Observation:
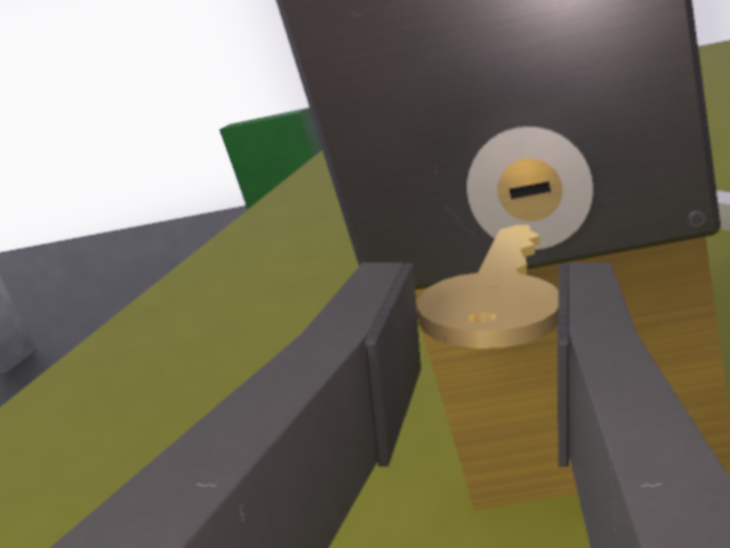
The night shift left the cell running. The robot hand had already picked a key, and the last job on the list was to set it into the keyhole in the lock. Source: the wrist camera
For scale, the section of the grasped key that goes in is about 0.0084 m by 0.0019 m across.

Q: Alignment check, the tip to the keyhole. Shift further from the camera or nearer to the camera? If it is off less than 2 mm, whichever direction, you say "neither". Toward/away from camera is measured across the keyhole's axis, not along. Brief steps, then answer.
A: Tip at [523, 229], keyhole at [530, 190]
Gap along the axis ≈ 17.6 mm
Pushed straight in, it lands at [526, 204]
Its miss has a component of 15.0 px further from the camera
Scale that way ≈ 4.39 px/mm
Offset = 15.0 / 4.39 = 3.4 mm
Answer: Nearer

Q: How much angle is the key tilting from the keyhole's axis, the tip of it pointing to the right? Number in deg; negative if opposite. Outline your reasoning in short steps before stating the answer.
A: Tip at [523, 229]
30 mm back along its center line: [498, 288]
If it were straight, that would be at [515, 285]
The difference has a component of 16.1 px to the left
At about 5.93 px/mm, that's 16.1 / 5.93 = 2.7 mm
Its back end leans asin(2.7 / 30) = 5° that way, so its tip points to the right
Answer: 5

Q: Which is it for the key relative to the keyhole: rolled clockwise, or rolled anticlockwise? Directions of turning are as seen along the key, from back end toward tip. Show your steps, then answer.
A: Across its tip, its midline runs from [516, 229] to [529, 230]
Matched to the keyhole, that would run from [517, 230] to [529, 228]
So it's rolled about 11° clockwise
Answer: Clockwise

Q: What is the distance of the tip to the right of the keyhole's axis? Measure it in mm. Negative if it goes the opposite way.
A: -0.2

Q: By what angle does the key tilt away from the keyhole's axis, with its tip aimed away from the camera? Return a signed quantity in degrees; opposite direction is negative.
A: -2

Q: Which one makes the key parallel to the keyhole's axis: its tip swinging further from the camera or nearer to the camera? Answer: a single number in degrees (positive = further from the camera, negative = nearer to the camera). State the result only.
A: 2
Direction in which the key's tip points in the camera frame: [0.09, -0.41, 0.91]
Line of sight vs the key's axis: 21°
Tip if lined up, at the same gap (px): [526, 214]
